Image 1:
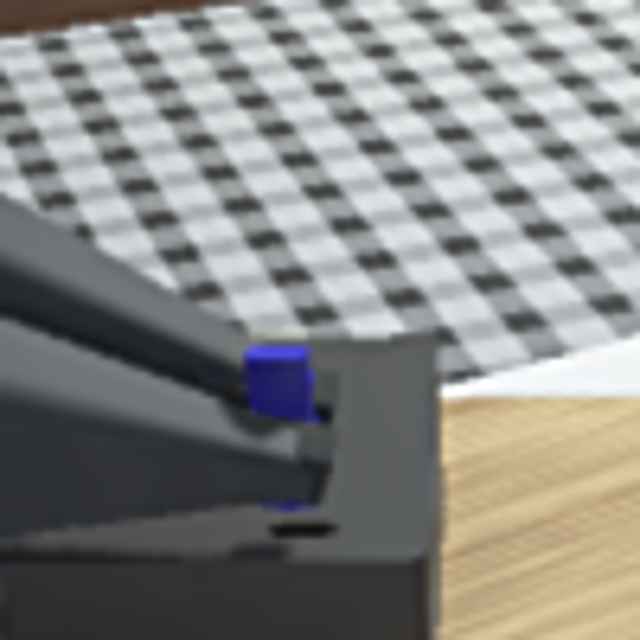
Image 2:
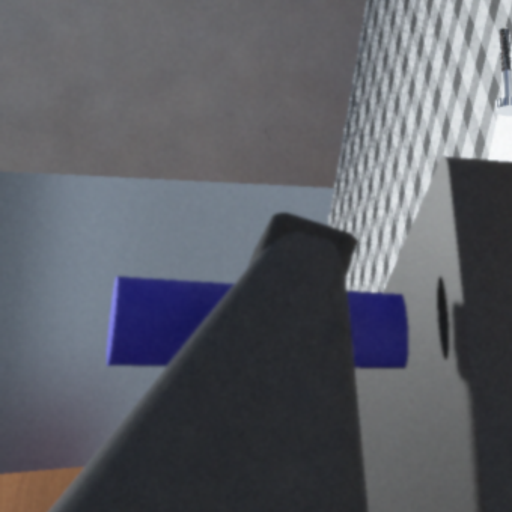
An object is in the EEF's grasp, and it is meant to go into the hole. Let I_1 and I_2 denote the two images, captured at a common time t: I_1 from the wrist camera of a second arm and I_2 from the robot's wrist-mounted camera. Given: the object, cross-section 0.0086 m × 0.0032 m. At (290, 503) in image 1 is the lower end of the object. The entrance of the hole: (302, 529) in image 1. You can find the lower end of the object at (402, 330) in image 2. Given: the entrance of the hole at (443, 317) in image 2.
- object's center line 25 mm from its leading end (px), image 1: (276, 352)
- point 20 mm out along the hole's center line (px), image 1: (293, 400)
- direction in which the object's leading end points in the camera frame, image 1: [0.02, 0.73, 0.68]
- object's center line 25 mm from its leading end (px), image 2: (113, 320)
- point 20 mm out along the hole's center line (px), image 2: (229, 322)
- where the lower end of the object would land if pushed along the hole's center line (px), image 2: (444, 329)
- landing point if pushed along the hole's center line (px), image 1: (292, 529)

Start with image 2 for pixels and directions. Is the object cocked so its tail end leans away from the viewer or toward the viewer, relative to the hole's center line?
toward

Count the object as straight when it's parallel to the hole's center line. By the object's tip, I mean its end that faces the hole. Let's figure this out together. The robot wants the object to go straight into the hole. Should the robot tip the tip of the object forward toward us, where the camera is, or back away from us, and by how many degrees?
Forward toward us, 7 degrees.

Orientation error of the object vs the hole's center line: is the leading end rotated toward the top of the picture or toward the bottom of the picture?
down

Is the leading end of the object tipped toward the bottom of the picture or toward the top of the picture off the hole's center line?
down

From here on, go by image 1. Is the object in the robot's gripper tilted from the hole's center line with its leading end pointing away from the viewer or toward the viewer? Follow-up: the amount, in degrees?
away, 8 deg
